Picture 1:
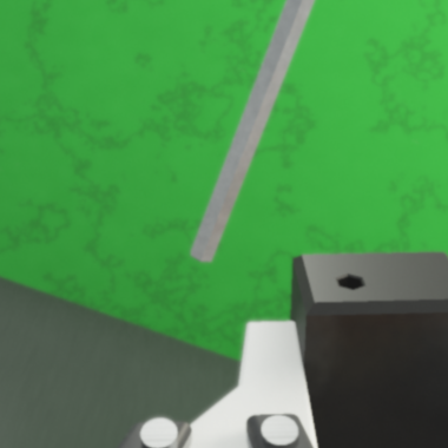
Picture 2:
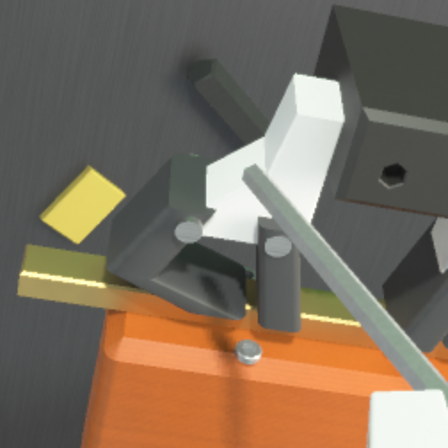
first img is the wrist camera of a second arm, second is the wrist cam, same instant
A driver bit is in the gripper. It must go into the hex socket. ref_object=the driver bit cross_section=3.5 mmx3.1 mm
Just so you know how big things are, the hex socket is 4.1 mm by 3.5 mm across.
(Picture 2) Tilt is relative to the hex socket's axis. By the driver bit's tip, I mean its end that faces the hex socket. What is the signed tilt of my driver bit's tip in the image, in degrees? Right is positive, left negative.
-20°
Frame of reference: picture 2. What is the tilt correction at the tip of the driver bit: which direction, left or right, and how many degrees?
Right, 20°
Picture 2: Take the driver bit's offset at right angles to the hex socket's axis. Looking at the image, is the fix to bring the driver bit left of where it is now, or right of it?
The fix is to bring it right.
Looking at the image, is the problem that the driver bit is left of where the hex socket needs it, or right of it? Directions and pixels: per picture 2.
It's left of it.
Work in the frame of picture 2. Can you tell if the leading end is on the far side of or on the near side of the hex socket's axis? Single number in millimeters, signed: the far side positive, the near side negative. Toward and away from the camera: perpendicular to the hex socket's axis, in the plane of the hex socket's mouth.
-8.2
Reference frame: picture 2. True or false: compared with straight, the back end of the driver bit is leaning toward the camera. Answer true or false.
false
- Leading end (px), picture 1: (200, 256)
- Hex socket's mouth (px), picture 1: (350, 281)
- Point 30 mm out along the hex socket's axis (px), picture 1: (366, 81)
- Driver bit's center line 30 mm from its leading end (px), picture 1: (278, 56)
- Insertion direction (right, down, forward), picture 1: [0.01, 0.91, 0.42]
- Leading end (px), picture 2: (251, 173)
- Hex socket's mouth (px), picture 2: (393, 176)
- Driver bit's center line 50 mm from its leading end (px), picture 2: (435, 392)
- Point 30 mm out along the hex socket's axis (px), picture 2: (429, 294)
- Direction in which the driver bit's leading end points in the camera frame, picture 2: [-0.39, -0.51, 0.77]
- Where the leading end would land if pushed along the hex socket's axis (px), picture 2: (250, 156)
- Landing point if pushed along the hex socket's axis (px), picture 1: (201, 287)
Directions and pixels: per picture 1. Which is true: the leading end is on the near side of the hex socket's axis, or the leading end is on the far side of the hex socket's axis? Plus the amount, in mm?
Near side, 3.3 mm
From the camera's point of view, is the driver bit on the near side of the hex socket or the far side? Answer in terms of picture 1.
The near side.
